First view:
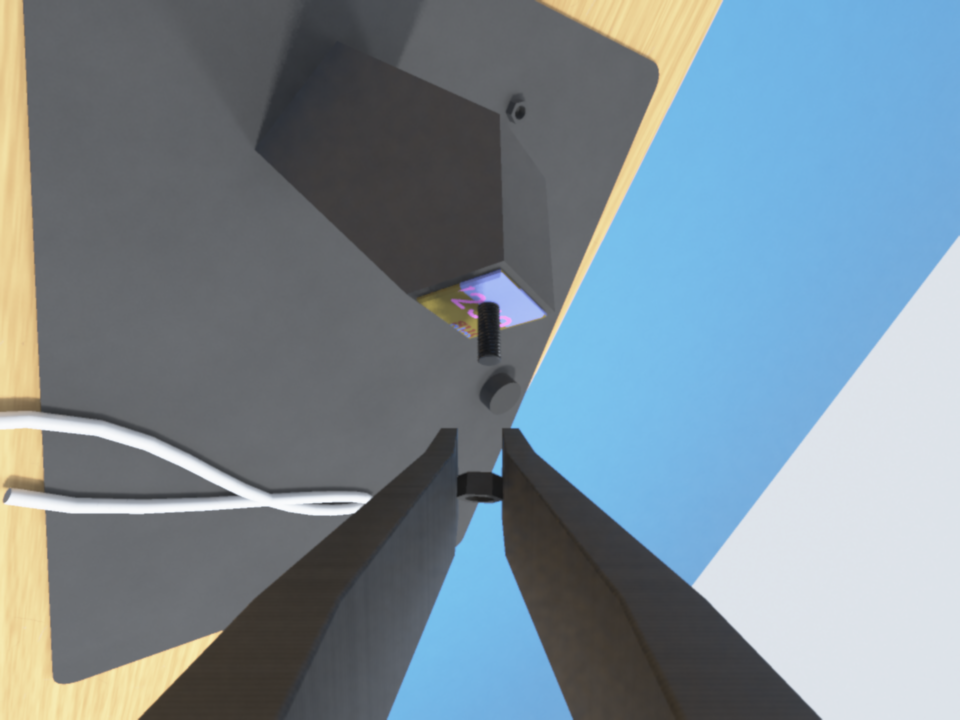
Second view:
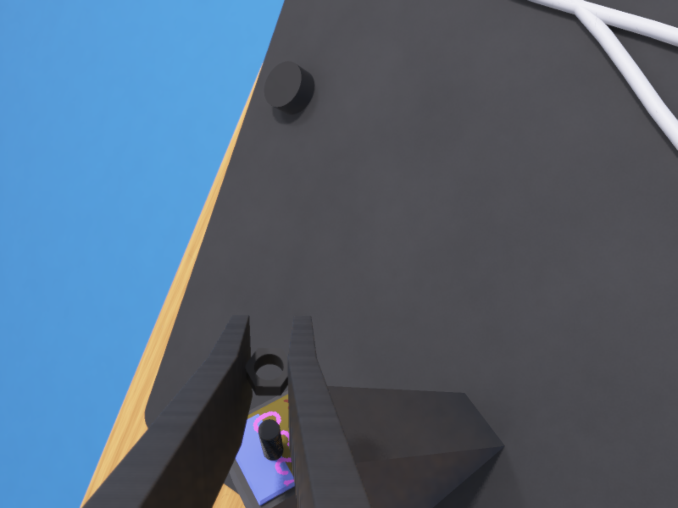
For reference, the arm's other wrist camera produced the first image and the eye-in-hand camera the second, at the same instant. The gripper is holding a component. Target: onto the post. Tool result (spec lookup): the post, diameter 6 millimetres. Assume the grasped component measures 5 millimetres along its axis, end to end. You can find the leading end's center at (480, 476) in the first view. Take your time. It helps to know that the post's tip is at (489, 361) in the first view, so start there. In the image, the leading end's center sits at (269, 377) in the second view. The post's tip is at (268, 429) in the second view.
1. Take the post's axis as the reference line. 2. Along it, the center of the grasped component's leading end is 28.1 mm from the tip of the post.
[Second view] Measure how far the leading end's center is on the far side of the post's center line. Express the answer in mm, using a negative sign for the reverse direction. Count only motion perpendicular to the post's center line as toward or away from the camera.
0.4
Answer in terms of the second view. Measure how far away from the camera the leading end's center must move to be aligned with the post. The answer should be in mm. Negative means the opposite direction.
-0.4
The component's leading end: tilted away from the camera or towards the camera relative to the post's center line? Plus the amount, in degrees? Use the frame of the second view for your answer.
Away, 1°
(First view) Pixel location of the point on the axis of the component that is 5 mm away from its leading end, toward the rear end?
(479, 498)
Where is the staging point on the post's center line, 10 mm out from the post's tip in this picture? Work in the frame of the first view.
(489, 399)
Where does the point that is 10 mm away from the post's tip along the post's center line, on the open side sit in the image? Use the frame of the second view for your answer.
(265, 413)
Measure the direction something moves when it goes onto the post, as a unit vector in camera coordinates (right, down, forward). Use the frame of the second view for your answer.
[-0.01, 0.60, 0.80]
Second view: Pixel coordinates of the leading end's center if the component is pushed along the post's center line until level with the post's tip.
(278, 425)
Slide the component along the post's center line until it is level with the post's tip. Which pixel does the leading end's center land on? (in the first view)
(479, 363)
